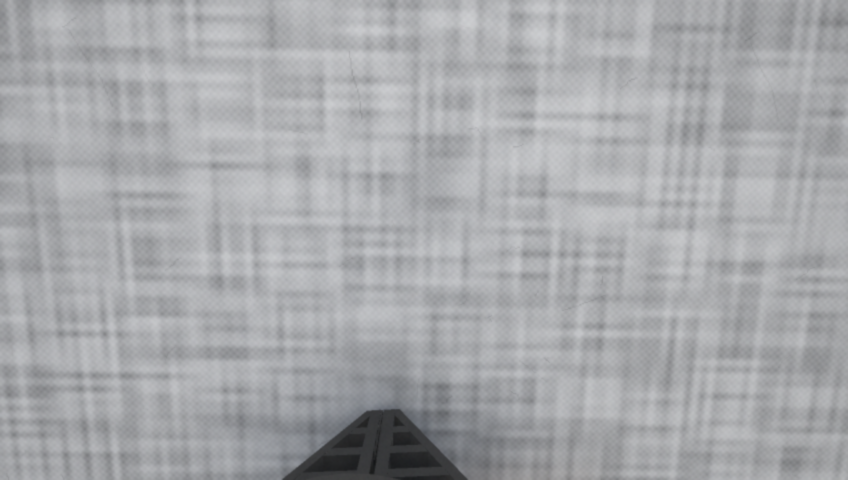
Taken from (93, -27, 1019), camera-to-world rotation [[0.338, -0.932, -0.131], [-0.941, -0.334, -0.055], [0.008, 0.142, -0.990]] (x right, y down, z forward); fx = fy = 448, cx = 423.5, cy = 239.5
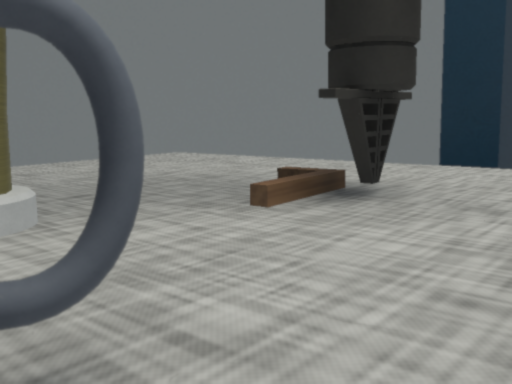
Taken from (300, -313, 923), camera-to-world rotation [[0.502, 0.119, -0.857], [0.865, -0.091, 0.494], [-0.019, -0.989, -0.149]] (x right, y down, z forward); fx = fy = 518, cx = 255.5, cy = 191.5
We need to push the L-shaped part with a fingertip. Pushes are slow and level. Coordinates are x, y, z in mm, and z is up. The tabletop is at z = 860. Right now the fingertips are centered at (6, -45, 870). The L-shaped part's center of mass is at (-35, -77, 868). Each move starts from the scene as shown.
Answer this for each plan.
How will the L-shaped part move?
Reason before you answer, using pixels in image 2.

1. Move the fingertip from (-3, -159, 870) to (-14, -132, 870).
Center of mass: (302, 183)
Path: (229, 194) to (256, 189)
Looking along the push, its line passes 1 mm left of the center of mass.
That leaves almost no lever to turn it.
Answer: It slides along with almost no turn.

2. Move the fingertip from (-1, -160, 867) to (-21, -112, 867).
Center of mass: (302, 183)
Path: (228, 200) to (275, 190)
The line of the push goes through the center of mass.
That leaves almost no lever to turn it.
Answer: It slides along with almost no turn.

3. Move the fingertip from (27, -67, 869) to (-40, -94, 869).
Center of mass: (302, 183)
Path: (366, 188) to (281, 182)
Looking along the push, its line passes 14 mm left of the center of mass.
Pushing on the left turns it clockwise.
Answer: It slides, and turns clockwise by about 20° (seen from above).
